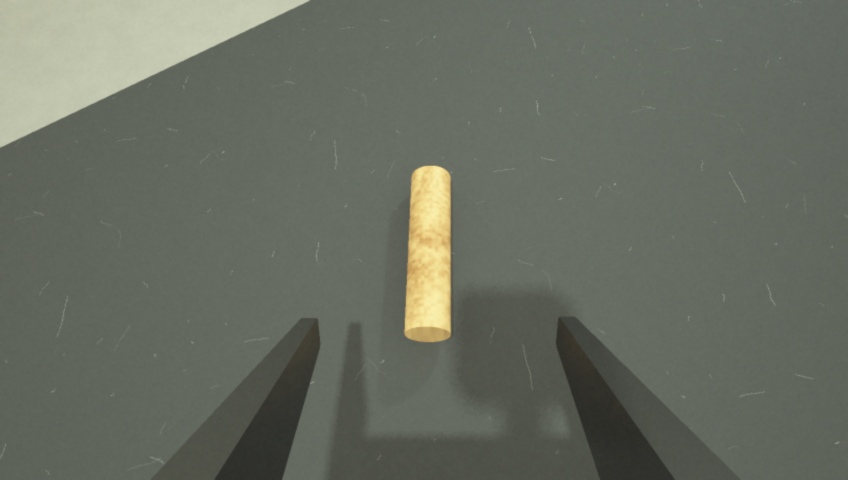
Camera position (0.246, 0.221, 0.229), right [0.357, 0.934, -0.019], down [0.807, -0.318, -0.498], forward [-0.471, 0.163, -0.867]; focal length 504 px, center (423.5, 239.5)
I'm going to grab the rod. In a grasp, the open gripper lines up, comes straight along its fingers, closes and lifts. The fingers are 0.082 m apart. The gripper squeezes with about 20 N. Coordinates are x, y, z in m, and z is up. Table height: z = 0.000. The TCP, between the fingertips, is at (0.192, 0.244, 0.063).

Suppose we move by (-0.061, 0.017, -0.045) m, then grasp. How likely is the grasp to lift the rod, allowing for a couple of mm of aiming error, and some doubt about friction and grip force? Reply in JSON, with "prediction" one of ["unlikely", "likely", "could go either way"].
{"prediction": "could go either way"}
